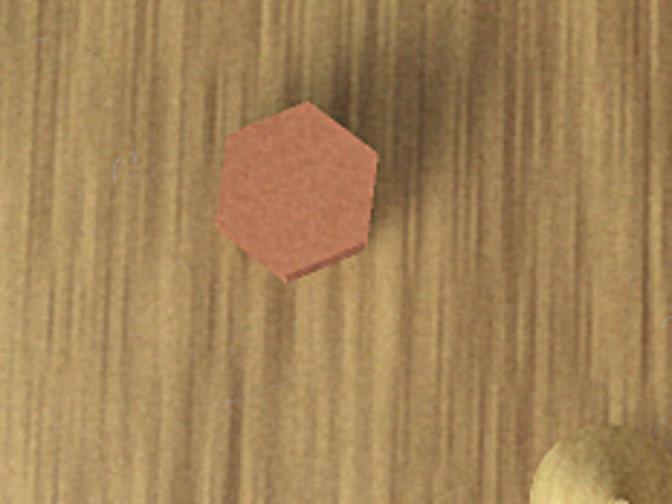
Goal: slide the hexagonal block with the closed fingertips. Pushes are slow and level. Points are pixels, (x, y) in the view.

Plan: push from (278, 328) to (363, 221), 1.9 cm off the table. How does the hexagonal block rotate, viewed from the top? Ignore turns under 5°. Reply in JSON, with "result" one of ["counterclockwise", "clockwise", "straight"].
{"result": "counterclockwise"}
